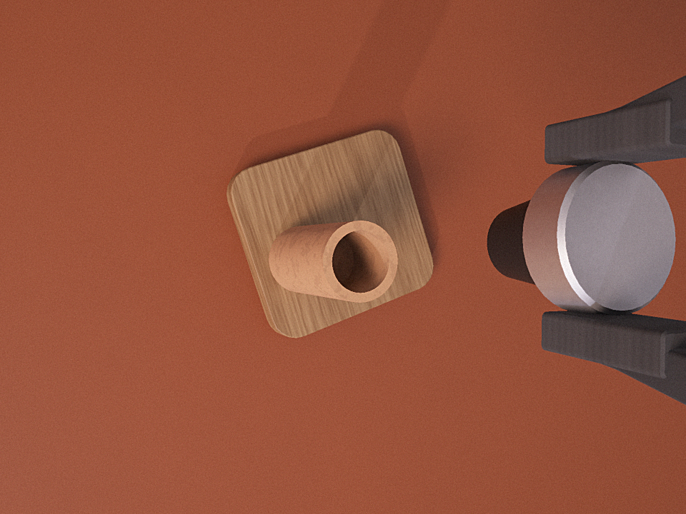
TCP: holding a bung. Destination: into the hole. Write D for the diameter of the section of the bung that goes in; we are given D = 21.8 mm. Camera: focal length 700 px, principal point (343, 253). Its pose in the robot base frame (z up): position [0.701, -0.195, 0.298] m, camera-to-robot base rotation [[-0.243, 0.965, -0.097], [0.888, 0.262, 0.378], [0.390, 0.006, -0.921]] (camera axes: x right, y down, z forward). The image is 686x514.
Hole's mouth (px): (361, 261)
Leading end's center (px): (516, 243)
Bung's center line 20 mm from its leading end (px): (576, 239)
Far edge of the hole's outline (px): (389, 261)
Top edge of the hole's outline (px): (361, 230)
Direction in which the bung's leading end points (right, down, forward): [-0.41, 0.02, 0.91]
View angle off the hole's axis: 24 deg
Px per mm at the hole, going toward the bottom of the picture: 2.8
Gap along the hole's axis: 88 mm
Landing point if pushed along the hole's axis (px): (361, 245)
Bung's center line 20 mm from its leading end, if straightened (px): (575, 242)
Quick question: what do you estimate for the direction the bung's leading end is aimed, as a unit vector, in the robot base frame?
[0.03, -0.01, -1.00]
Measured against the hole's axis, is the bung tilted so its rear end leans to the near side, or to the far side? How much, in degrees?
1 deg to the far side
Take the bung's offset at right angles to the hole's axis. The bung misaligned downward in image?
No
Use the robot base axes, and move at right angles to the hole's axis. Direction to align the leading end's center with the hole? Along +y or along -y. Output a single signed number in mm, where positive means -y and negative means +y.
-1
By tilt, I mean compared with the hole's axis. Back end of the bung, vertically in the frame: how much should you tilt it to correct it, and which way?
2°, down
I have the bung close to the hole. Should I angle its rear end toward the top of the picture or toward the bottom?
Bottom
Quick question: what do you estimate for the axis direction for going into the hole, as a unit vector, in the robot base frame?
[0.00, 0.00, -1.00]
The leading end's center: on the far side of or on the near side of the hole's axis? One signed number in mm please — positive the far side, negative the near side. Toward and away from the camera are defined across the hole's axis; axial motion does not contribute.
0
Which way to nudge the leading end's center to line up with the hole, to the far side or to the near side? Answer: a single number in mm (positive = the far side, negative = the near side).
0
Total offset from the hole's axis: 6 mm
